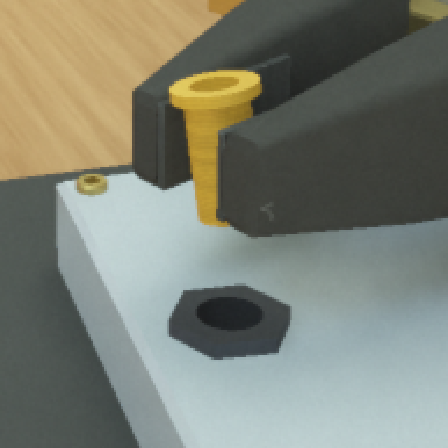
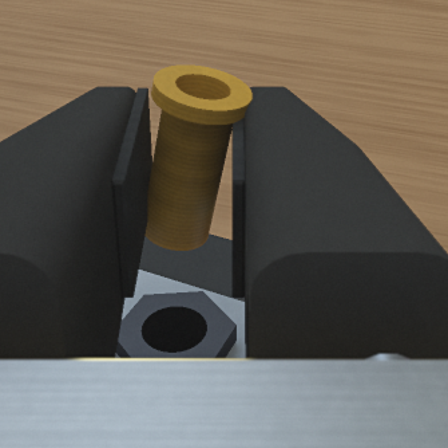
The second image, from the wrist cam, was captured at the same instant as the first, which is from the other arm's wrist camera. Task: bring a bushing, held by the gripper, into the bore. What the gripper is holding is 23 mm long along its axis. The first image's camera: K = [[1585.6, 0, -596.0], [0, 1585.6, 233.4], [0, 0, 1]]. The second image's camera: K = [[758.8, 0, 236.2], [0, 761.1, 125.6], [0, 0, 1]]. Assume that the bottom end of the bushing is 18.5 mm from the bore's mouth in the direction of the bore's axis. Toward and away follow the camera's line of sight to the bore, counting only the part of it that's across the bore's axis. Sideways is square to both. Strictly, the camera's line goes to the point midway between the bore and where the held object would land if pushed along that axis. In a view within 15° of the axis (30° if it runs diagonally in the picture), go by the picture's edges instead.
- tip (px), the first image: (230, 215)
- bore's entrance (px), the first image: (229, 313)
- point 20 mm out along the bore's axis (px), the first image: (233, 209)
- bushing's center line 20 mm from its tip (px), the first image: (216, 99)
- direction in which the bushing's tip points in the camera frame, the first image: [0.27, 0.92, 0.29]
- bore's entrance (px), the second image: (174, 328)
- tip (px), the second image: (175, 229)
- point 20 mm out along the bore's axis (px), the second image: (168, 219)
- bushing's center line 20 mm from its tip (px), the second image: (199, 104)
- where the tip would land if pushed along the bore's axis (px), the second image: (179, 329)
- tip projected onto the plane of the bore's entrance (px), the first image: (226, 310)

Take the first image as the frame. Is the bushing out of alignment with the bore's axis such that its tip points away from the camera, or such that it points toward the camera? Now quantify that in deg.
toward, 8.2°

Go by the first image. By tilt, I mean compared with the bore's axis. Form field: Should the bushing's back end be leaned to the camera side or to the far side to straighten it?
The back end should be leaned 8.2° to the camera side.

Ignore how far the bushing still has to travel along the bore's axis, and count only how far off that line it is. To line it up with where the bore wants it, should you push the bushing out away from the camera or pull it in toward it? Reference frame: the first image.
Pull in

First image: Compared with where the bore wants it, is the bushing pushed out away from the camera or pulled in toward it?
Pushed out

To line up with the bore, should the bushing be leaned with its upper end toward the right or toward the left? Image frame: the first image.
Its upper end should be leaned toward the right.

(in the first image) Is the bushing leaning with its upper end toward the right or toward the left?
Its upper end is leaning toward the left.
